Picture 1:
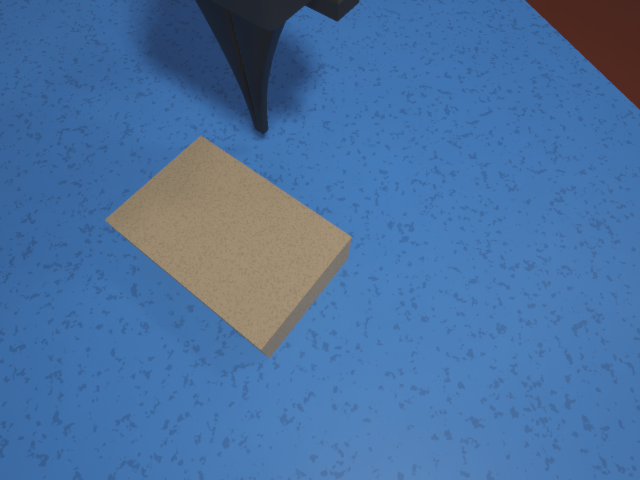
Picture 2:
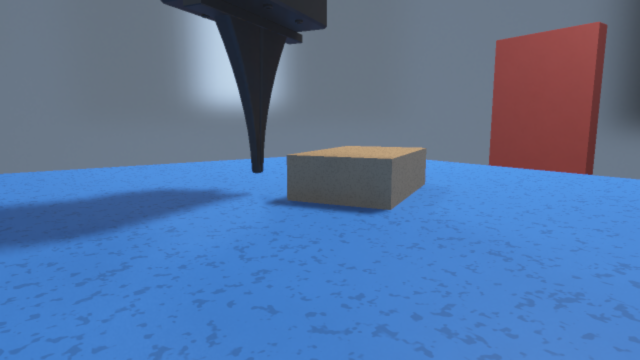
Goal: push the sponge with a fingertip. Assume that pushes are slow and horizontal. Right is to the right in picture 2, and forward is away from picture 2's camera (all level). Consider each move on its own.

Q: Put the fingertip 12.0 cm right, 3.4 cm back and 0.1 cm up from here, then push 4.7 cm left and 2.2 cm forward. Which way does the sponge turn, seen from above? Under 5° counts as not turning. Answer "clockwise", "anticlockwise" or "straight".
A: clockwise

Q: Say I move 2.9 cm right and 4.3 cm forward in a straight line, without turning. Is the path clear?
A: Yes

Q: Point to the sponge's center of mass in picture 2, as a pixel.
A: [364, 171]

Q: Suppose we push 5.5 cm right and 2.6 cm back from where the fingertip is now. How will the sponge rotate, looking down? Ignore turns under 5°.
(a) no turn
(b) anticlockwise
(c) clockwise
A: b

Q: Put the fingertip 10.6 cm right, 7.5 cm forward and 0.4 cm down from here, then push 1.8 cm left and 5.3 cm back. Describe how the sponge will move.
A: It slides, and turns clockwise by about 10° (seen from above).

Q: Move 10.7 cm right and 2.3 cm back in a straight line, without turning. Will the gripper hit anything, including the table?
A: Yes.

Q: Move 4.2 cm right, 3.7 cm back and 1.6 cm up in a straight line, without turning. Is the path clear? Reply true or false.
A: false

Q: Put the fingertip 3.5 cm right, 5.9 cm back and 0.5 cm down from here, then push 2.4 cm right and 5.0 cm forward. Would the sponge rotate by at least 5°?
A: No.

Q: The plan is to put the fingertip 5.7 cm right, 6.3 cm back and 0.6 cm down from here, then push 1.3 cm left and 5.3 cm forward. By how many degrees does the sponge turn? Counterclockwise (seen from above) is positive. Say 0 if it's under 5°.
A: -19

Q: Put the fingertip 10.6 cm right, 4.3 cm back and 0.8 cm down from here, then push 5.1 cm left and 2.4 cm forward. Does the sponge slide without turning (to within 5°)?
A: No.

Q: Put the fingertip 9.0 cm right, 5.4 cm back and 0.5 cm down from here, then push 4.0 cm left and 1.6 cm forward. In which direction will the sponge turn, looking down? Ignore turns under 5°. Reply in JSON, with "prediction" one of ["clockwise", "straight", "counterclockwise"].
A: {"prediction": "clockwise"}

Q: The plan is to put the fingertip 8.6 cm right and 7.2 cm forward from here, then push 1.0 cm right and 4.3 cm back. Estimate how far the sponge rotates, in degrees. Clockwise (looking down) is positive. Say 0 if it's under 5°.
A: 13

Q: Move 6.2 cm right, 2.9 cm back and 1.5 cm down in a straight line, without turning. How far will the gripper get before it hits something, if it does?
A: About 2.7 cm
